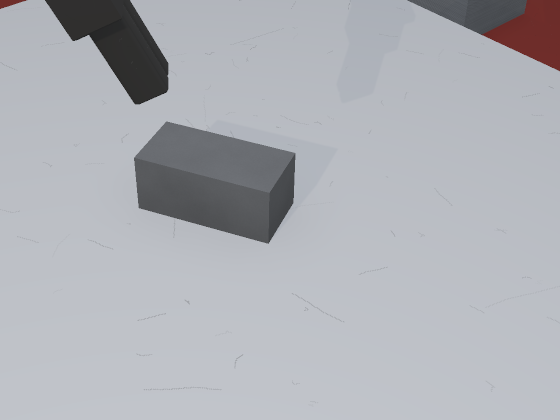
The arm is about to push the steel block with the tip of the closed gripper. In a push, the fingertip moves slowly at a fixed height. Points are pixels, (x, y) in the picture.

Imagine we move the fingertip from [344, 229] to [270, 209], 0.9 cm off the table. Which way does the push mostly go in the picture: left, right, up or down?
left

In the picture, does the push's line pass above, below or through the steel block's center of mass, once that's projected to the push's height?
Through it

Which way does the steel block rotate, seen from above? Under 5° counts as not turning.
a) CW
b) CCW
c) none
c
